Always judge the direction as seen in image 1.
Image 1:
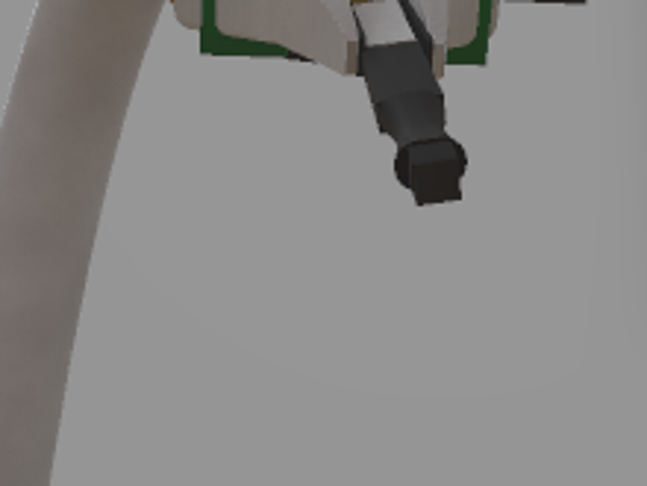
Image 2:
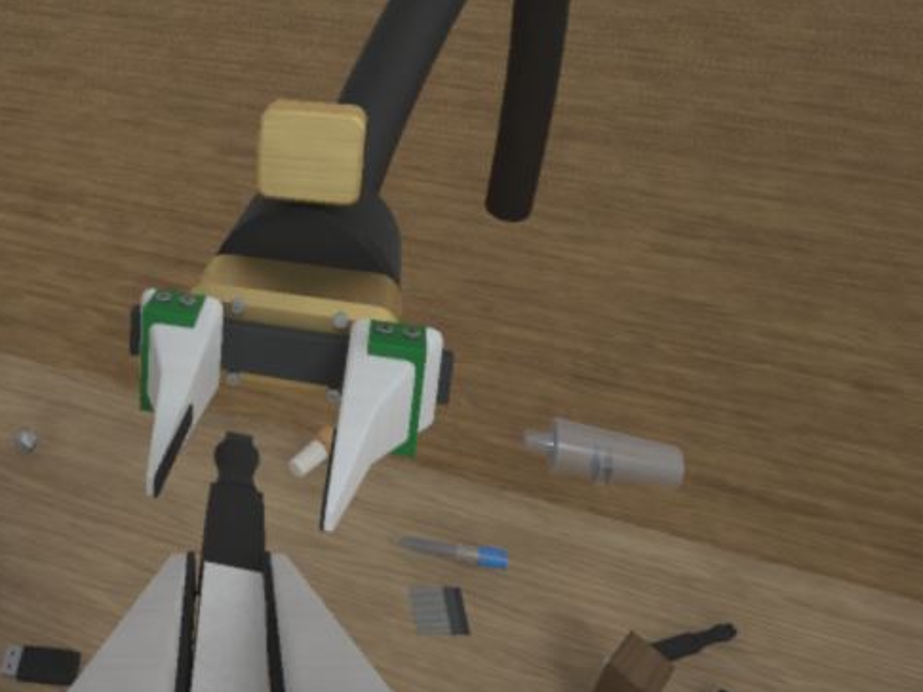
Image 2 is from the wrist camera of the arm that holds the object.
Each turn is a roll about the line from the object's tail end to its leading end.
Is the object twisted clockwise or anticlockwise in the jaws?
Anticlockwise

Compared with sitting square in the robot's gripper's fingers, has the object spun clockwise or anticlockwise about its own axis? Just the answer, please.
Anticlockwise
